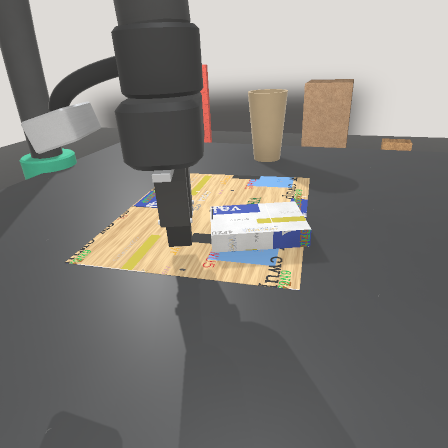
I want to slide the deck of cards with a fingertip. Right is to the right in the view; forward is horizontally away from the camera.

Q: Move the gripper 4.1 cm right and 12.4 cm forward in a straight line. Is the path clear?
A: No
